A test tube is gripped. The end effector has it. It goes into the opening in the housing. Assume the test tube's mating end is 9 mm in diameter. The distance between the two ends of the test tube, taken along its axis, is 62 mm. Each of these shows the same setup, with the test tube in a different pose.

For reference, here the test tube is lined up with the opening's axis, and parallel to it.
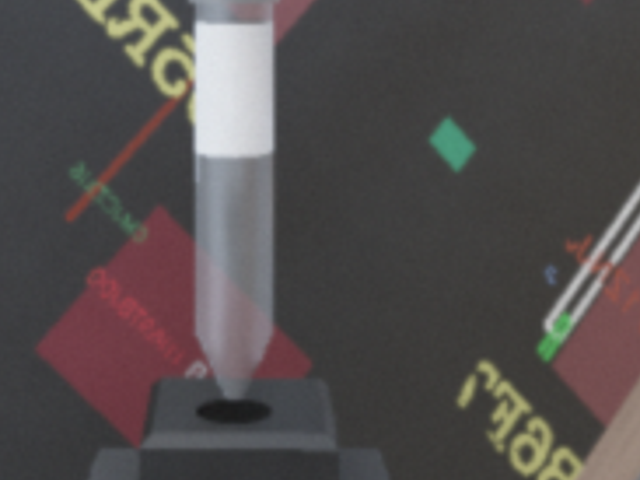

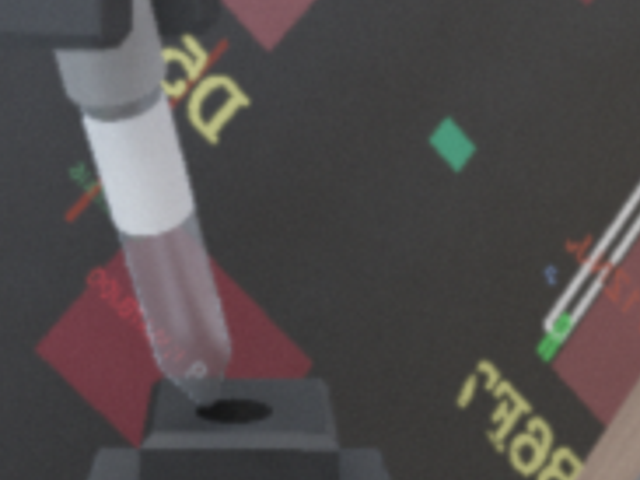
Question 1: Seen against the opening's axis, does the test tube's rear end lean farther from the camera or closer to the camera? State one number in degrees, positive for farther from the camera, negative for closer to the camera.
-26
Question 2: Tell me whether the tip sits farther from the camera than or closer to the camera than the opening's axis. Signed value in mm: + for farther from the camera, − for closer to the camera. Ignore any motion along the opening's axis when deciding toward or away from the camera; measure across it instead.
1.9
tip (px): (207, 400)

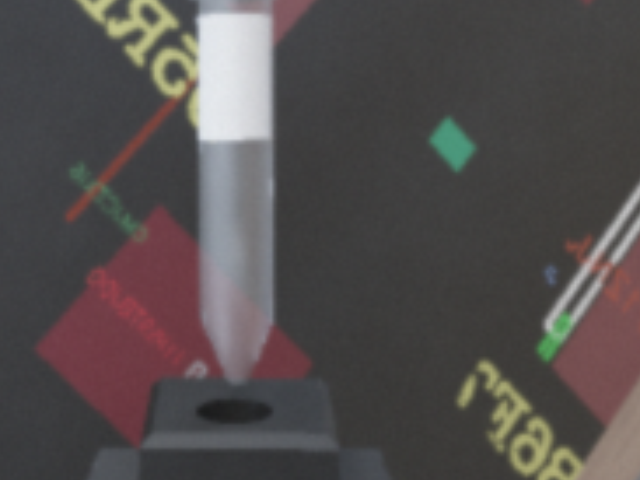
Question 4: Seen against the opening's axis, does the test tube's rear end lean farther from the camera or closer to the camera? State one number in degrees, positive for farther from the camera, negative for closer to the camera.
9
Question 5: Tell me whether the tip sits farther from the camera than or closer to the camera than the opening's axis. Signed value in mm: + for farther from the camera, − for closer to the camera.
4.4
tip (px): (238, 383)

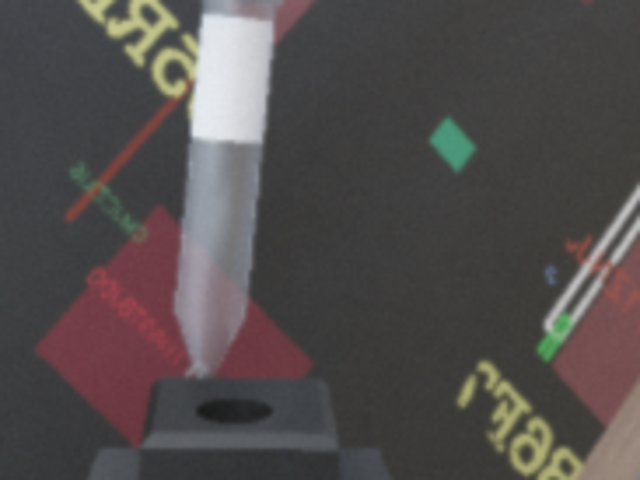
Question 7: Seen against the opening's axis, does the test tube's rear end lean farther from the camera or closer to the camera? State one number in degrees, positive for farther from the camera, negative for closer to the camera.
7
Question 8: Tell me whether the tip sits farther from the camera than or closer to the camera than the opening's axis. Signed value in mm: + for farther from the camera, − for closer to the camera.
9.9
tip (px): (204, 374)
